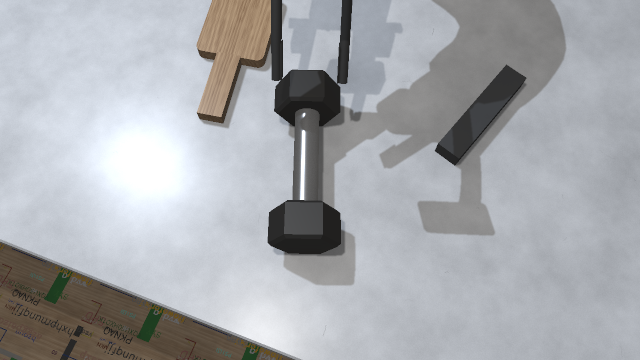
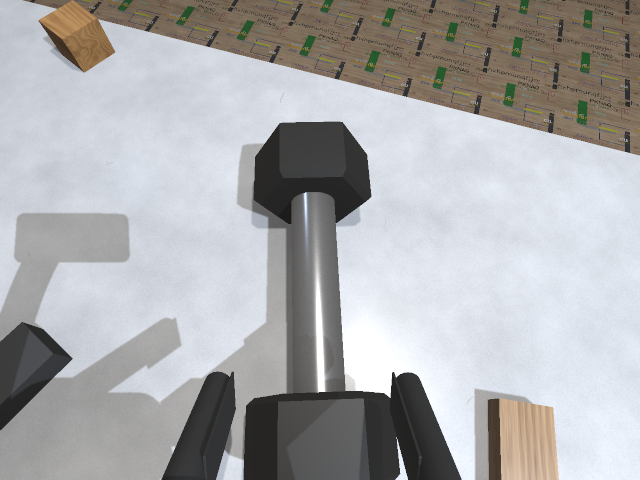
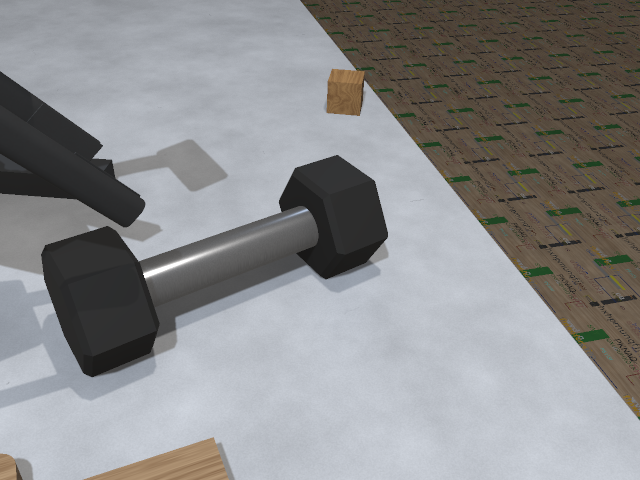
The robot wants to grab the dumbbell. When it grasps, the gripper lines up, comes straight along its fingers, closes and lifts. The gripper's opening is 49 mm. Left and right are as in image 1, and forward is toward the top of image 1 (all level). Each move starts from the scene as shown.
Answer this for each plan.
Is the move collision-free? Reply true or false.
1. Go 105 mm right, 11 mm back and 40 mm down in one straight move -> true
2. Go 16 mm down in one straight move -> true
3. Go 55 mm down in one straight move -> false
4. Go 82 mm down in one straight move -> false
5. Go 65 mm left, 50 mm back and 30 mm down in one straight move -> true
